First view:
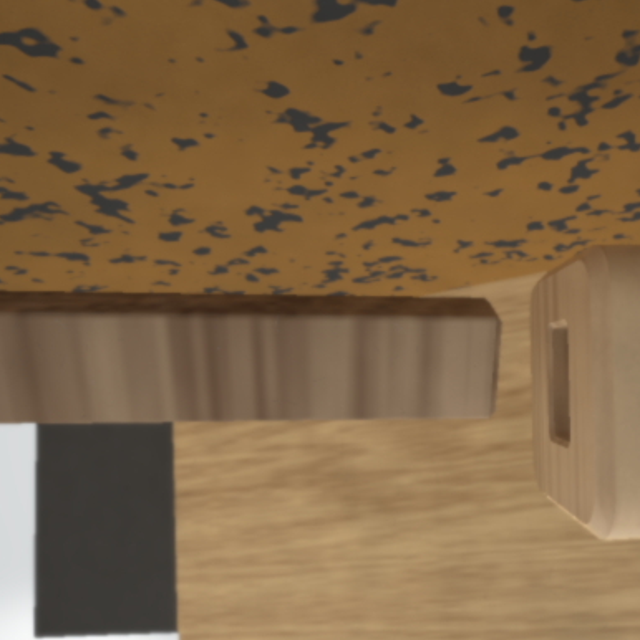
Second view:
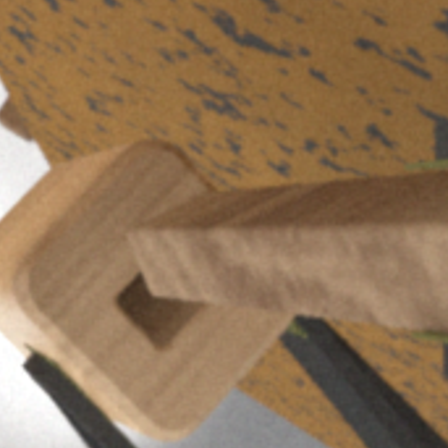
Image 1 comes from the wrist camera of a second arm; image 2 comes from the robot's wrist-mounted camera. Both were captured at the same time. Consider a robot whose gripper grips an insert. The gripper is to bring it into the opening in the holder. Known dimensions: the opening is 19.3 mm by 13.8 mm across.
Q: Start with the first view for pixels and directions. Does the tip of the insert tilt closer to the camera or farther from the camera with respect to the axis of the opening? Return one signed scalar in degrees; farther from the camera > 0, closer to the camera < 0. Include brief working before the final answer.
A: Tip at (493,357)
50 mm back along its center line: (198,356)
If it were straight, that would be at (201,363)
The difference has a component of 3.0 px closer to the camera
At about 1.5 px/mm, that's 3.0 / 1.5 = 2.0 mm
Its back end leans asin(2.0 / 50) = 2° that way, so its tip points farther from the camera
Final answer: 2

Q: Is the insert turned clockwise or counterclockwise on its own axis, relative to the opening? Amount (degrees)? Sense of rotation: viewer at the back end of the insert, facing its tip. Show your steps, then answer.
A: Across its tip, its midline runs from (490,399) to (496,312)
Matched to the opening, that would run from (493,403) to (493,310)
So it's rolled about 22° clockwise
Final answer: clockwise, 22°

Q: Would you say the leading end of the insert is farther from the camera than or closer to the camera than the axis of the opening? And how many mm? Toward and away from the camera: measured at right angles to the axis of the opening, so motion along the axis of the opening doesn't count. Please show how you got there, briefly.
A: The first view: tip at (493,357), opening at (557,383)
The second view: tip at (181,243), opening at (172,289)
Let g be the gap along the axis, d the offset away from the first view's camera, and s the offset downward in the first view
s ≈ -4.8 mm
In the first view it looks 11.3 mm out along the axis: 0.97 g + 0.23 d = 11.3
In the second view it looks 0.8 mm out along the axis: 0.35 g - 0.73 d - 0.59 s = 0.8
Solving: g = 9.9 mm, d = 7.5 mm
Final answer: farther, 7.5 mm

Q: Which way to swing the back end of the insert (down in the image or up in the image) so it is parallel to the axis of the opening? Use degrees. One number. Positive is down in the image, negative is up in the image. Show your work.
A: Tip at (493,357)
50 mm back along its center line: (198,356)
If it were straight, that would be at (201,363)
The difference has a component of 6.5 px up in the image
At about 5.92 px/mm, that's 6.5 / 5.92 = 1.1 mm
Its back end leans asin(1.1 / 50) = 1° that way, so its tip points down in the image
Final answer: 1

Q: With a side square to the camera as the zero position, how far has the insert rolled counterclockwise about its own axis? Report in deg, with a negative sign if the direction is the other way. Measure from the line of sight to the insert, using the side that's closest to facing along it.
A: -20

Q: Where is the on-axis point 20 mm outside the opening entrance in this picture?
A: (439,386)

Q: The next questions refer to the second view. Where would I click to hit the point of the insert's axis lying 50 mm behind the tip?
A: (320,245)

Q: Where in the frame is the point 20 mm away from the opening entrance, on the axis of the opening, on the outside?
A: (212,292)

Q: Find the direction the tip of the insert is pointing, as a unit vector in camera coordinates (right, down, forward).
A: [-0.32, 0.03, 0.95]

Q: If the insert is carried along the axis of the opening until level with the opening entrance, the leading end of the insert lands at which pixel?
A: (162,243)

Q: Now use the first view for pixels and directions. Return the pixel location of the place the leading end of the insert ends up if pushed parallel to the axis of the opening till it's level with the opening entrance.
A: (547,355)

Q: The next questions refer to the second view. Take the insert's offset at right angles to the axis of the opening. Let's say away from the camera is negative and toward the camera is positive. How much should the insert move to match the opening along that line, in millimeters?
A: -2.3 mm
